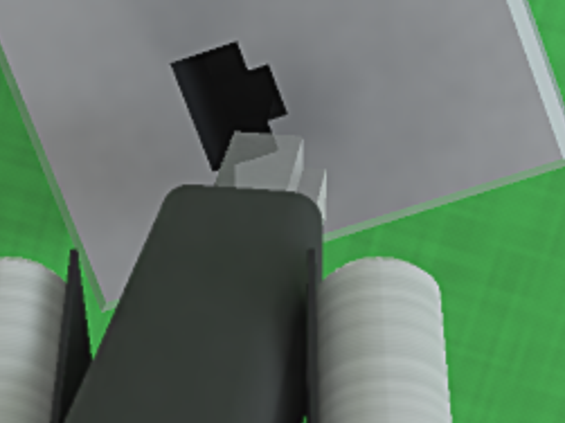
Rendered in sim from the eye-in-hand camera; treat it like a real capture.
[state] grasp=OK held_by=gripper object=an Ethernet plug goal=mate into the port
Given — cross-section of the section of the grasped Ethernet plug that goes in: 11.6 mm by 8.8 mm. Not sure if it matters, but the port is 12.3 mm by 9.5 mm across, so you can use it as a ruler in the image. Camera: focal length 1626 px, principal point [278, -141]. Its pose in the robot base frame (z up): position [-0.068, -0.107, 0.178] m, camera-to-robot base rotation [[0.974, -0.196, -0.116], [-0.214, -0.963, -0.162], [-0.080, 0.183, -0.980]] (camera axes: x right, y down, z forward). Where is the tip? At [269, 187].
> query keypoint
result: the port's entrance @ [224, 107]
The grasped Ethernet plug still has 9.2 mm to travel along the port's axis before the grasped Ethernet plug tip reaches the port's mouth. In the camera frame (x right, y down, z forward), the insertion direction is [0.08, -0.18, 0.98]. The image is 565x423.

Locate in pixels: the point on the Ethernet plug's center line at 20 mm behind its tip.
[233, 299]
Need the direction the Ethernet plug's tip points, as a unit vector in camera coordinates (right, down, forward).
[0.15, -0.28, 0.95]
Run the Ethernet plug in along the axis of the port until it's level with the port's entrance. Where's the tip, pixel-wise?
[277, 153]
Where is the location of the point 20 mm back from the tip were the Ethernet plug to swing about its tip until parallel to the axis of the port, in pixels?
[249, 277]
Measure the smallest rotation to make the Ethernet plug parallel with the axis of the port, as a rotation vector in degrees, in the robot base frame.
[-5, 5, 0]
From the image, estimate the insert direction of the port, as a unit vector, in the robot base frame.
[0.00, 0.00, -1.00]
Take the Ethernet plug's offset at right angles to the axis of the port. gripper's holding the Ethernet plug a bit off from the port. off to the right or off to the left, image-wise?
to the right
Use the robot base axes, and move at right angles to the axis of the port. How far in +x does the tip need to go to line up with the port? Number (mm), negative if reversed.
-4.2
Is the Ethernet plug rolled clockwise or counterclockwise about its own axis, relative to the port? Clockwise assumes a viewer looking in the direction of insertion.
clockwise
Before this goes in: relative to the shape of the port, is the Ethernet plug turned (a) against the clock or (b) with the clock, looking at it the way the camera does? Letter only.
b
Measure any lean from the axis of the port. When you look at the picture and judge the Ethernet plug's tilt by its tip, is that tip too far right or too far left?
The tip is too far right.
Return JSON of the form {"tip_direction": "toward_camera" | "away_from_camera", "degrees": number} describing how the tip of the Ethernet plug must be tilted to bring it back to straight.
{"tip_direction": "away_from_camera", "degrees": 7}
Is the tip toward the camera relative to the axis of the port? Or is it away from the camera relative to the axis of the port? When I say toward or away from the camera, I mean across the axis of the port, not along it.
away
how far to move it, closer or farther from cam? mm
closer, 3.2 mm
